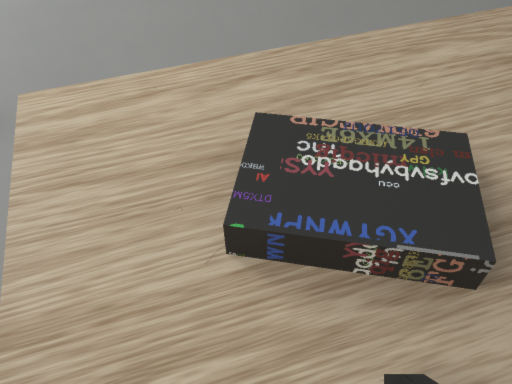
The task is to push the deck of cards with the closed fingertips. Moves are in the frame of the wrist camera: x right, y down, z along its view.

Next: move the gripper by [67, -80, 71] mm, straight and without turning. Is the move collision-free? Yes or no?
No

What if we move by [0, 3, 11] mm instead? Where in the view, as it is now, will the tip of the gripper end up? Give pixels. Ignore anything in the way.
[391, 376]
